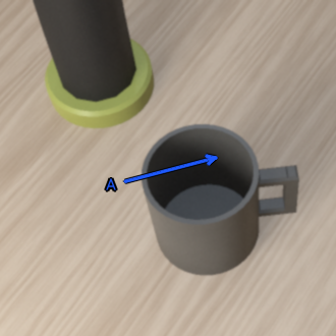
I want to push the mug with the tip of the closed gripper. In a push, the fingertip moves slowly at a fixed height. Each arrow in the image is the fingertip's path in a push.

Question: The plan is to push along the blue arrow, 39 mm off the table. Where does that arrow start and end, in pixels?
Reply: From (125, 181) to (215, 157)

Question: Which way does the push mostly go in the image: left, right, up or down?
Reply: right

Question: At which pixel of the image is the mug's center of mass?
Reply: (212, 205)

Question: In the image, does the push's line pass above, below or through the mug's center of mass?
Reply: Above it

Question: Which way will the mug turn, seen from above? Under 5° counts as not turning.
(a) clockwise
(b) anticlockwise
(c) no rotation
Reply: a
